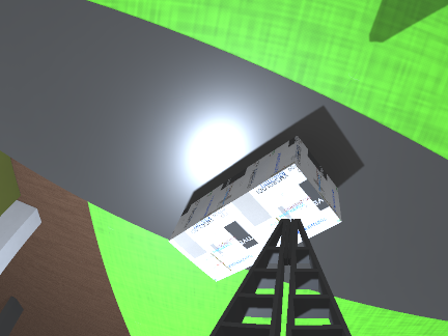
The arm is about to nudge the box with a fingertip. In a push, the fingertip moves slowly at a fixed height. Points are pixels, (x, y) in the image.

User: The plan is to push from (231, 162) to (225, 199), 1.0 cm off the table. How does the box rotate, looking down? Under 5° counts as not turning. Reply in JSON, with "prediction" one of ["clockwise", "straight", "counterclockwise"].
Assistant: {"prediction": "counterclockwise"}
